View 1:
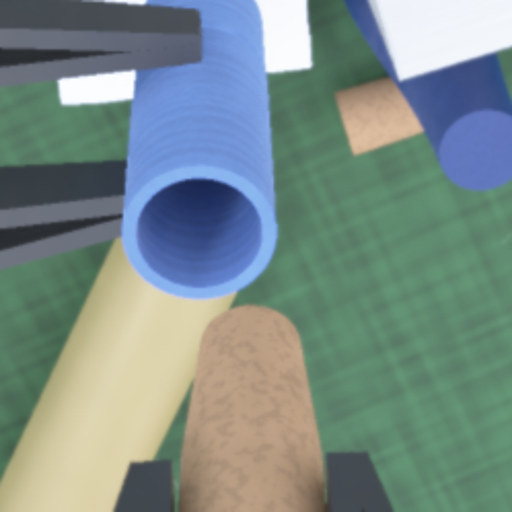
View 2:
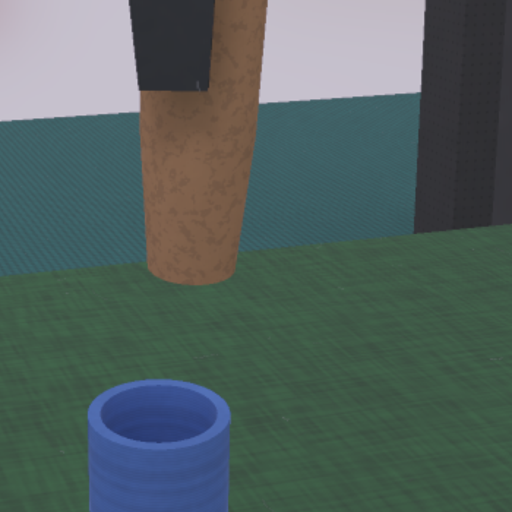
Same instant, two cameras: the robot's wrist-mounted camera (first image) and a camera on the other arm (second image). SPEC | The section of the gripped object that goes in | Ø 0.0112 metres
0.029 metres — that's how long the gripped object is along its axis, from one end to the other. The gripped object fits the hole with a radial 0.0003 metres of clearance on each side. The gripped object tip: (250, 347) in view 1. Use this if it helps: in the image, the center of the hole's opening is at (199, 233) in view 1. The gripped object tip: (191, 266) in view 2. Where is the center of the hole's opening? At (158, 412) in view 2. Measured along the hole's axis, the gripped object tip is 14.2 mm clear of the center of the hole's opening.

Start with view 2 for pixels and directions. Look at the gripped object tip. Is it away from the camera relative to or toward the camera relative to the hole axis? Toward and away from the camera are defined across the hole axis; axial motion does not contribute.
away
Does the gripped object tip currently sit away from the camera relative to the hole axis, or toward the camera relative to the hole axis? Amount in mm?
away, 4 mm
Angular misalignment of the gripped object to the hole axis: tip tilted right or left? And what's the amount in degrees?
left, 2 degrees
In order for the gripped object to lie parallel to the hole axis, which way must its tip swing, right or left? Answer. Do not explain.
right
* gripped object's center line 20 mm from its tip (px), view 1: (252, 506)
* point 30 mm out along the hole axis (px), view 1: (197, 435)
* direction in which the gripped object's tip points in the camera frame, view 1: [-0.01, -0.41, 0.91]
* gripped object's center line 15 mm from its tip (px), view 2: (198, 123)
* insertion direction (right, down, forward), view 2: [0.00, 0.94, 0.35]
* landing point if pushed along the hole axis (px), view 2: (190, 393)
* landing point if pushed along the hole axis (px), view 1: (247, 259)
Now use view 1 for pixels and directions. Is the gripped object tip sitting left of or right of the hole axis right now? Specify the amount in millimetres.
right, 4 mm
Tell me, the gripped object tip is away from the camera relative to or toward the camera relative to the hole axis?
away
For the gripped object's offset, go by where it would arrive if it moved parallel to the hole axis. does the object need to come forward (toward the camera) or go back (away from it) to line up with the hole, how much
forward, 3 mm
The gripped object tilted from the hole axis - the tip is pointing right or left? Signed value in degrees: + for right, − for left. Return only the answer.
1
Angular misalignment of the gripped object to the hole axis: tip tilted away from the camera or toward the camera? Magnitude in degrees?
toward, 2 degrees
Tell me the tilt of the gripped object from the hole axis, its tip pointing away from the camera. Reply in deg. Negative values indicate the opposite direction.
-2
